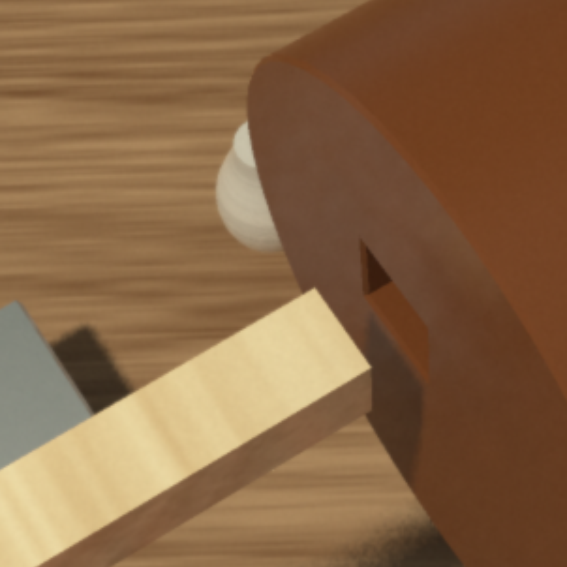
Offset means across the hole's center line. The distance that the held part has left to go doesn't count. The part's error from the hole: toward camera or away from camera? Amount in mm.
Toward camera, 4.0 mm.

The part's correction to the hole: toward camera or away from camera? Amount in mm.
Away from camera, 4.0 mm.

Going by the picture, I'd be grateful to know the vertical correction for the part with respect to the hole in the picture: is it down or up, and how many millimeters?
Up, 0.8 mm

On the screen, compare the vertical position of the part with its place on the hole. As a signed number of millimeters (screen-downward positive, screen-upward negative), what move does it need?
-0.8 mm
